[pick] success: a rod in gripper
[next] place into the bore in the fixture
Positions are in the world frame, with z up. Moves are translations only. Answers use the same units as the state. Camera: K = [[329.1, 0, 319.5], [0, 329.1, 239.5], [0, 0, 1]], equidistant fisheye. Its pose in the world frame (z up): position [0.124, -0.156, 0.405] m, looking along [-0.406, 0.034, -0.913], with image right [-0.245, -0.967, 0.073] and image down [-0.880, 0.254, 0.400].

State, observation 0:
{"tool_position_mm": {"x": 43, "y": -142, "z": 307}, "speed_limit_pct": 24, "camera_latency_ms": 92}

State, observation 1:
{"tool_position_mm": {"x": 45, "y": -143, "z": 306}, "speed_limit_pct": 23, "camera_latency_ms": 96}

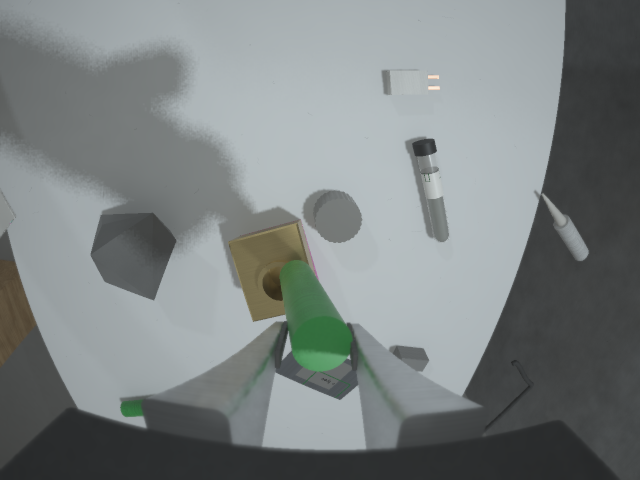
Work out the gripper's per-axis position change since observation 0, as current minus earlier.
{"x": 2, "y": -1, "z": -1}
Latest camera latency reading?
96 ms
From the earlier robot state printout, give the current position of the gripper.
{"x": 45, "y": -143, "z": 306}
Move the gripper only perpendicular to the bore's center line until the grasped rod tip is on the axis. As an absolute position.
{"x": 41, "y": -130, "z": 307}
